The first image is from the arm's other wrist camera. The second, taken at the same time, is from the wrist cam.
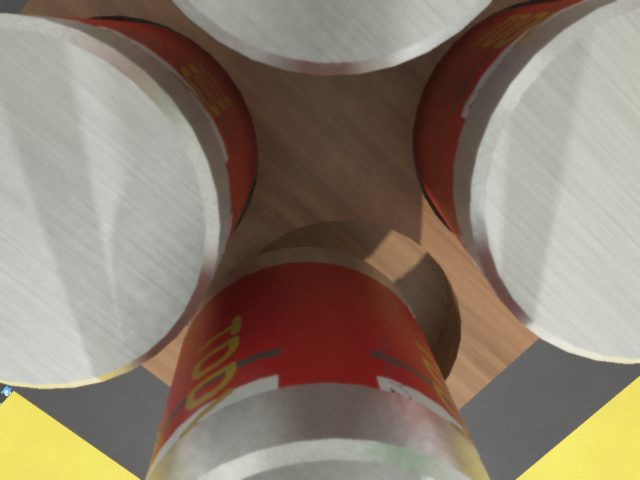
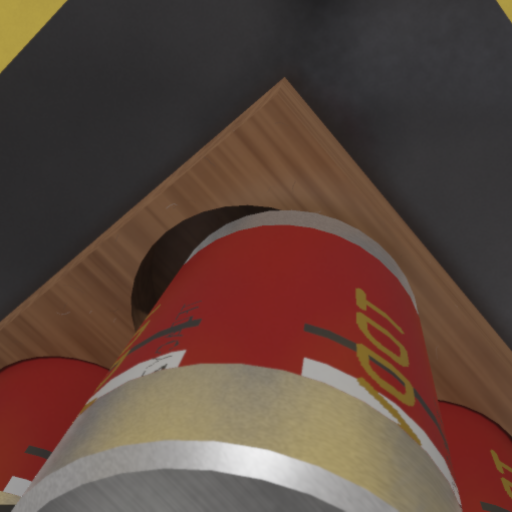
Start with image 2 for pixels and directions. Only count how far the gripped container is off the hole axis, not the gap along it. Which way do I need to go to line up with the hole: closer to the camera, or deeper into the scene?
Deeper into the scene.
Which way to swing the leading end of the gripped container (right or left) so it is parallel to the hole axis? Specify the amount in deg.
3.8° left
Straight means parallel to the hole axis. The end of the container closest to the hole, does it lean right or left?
It leans right.
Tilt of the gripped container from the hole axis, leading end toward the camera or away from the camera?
away
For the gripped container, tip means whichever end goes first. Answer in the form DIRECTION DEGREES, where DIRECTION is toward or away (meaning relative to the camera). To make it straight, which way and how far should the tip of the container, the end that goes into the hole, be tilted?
toward 2.0
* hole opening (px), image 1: (342, 335)
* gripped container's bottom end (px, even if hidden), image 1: (302, 353)
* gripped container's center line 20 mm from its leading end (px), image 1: (306, 394)
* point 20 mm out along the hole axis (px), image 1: (344, 370)
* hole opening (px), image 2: (251, 319)
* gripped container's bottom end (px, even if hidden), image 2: (292, 323)
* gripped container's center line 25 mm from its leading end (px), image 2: (280, 381)
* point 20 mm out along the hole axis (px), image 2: (241, 364)
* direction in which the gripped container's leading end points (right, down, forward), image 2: [0.14, -0.33, 0.93]
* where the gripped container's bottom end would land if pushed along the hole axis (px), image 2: (292, 314)
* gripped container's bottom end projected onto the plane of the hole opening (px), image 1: (303, 346)
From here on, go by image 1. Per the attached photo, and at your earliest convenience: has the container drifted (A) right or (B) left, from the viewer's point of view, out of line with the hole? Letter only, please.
B
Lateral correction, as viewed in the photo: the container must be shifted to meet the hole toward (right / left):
Right
